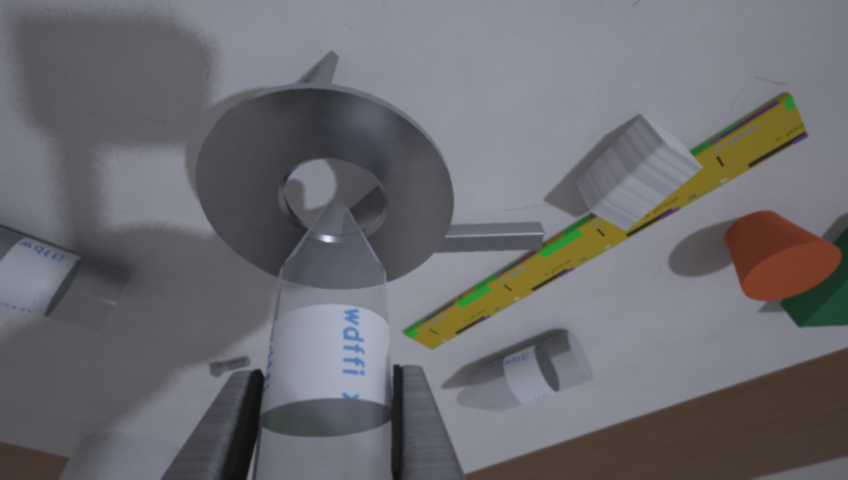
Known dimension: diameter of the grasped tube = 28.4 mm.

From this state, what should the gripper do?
Swing the grasped tube's rear end 5.8 degrees left and 7.4 degrees closer to the camera, pivoting on its tip. Move the grasped tube 1.0 mm left. Then push it straight in.
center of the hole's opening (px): x=334, y=203
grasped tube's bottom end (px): x=336, y=209
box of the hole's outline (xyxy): [283, 161, 383, 239]
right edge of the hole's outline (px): x=382, y=213
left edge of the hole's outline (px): x=283, y=193
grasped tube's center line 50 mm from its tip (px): x=330, y=366
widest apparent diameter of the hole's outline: 102 px
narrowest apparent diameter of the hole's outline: 77 px
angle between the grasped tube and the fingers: 9.4 degrees
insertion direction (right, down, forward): [-0.03, -0.69, 0.73]
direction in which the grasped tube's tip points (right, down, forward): [-0.10, -0.79, 0.61]
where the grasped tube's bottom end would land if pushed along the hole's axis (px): x=337, y=205
